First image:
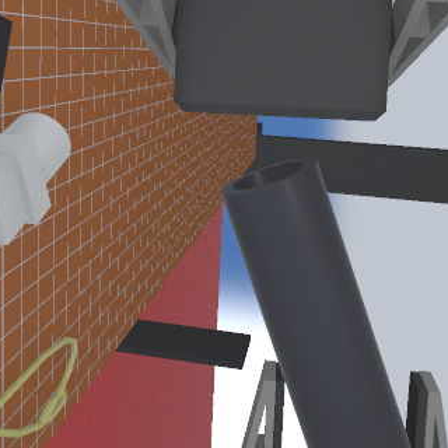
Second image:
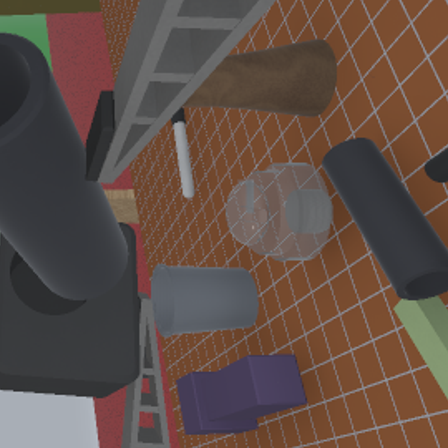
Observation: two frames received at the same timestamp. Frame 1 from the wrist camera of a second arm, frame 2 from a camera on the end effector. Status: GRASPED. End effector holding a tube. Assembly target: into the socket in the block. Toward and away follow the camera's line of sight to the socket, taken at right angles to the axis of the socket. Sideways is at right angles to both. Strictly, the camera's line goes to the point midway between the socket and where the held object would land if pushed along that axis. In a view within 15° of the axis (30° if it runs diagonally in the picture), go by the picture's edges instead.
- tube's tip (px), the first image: [268, 175]
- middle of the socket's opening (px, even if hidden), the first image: [296, 111]
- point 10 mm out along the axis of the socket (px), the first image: [294, 151]
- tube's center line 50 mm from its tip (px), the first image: [329, 358]
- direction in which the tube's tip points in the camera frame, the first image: [-0.32, -0.95, -0.06]
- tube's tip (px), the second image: [81, 256]
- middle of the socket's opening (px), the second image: [52, 273]
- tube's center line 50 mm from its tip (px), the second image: [27, 171]
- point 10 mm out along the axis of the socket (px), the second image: [56, 263]
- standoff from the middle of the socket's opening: 16 mm
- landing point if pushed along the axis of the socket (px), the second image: [73, 273]
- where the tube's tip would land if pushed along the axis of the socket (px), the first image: [271, 110]
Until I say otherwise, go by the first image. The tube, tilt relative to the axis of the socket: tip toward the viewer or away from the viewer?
toward
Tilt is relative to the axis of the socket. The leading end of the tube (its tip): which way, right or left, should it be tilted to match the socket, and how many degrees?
Right, 21.1°
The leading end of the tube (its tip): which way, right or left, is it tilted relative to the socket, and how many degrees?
Left, 21.1°
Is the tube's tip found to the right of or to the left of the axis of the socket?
left
